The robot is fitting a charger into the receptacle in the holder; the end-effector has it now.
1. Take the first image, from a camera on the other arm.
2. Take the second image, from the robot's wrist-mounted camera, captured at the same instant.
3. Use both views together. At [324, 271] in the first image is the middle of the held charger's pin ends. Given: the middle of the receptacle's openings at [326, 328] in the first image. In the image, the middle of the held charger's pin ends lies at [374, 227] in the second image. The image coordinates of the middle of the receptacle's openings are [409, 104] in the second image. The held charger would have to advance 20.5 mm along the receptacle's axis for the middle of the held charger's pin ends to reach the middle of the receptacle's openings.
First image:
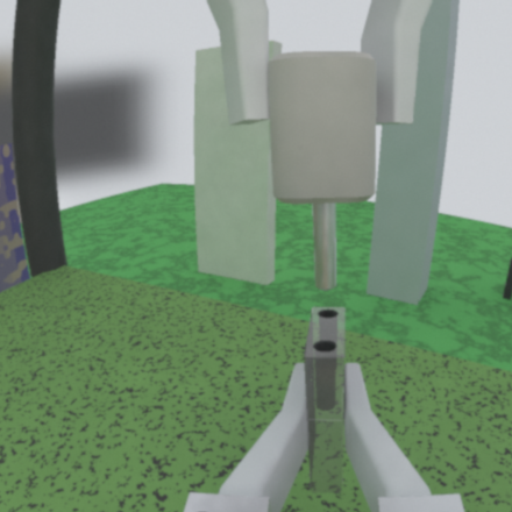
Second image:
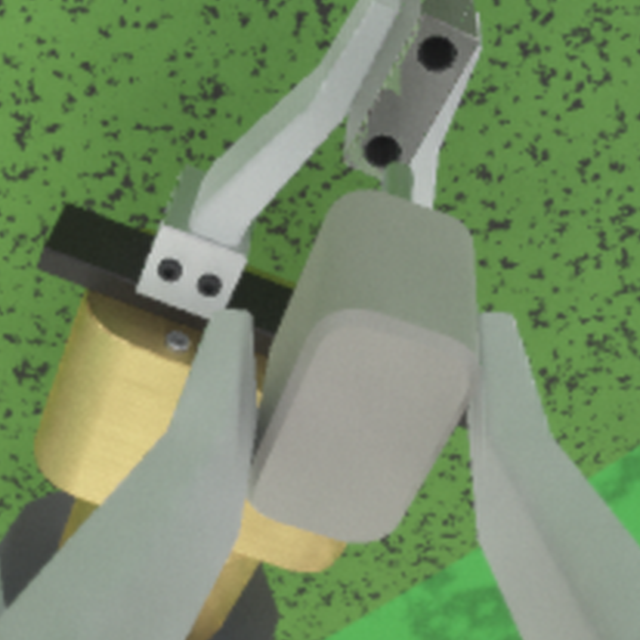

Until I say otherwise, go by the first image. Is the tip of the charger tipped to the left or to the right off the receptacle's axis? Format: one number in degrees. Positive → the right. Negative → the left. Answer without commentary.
1

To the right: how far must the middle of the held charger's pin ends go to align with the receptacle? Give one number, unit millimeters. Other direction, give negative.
0.5

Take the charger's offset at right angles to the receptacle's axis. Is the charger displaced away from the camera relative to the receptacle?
No

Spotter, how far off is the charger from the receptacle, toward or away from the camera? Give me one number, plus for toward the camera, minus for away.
+11.2 mm

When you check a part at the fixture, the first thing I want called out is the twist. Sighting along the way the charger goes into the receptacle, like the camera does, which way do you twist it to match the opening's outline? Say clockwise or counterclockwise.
clockwise

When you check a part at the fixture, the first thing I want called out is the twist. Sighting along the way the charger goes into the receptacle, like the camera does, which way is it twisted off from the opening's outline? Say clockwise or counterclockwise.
counterclockwise

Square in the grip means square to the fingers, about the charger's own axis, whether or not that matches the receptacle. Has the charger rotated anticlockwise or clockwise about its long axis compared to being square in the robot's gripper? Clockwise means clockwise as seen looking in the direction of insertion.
clockwise
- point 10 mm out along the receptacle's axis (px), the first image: [326, 294]
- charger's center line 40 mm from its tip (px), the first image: [320, 92]
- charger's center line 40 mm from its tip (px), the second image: [358, 407]
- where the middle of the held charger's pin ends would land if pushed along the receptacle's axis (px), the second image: [378, 160]
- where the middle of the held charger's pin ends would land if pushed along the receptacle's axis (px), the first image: [325, 349]

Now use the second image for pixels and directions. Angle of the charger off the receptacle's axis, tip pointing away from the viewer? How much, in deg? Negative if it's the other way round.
0

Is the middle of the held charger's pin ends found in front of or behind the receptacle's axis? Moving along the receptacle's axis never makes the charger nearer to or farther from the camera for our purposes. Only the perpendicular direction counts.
behind

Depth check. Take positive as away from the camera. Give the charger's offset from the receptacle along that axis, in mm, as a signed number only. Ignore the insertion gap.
+10.2
